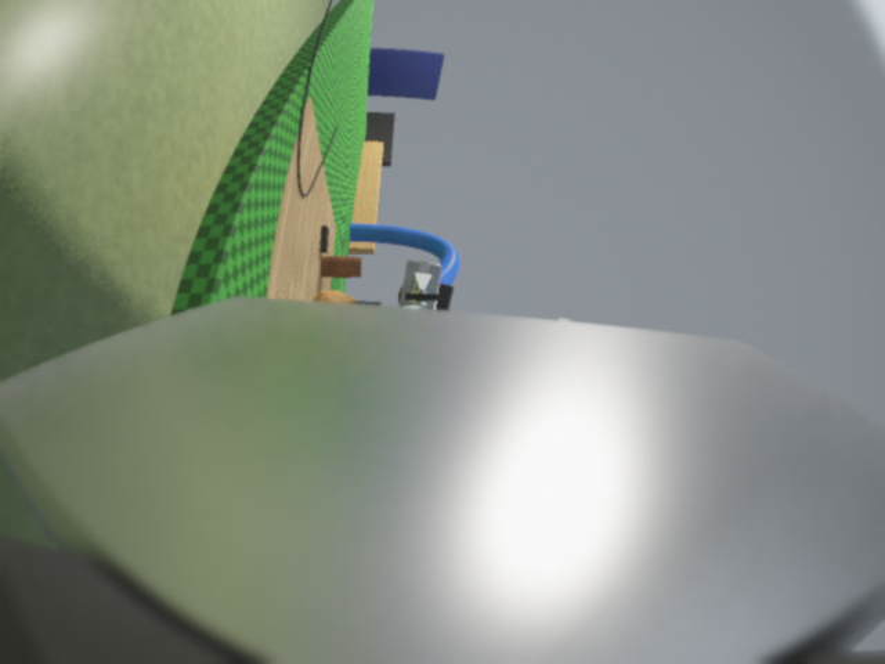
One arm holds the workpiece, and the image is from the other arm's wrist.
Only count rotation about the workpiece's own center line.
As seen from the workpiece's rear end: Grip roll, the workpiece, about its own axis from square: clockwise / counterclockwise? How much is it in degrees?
clockwise, 8°
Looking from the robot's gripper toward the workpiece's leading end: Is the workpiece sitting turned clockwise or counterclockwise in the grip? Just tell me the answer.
clockwise
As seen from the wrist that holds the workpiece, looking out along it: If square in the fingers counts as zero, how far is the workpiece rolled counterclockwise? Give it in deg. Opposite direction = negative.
-8
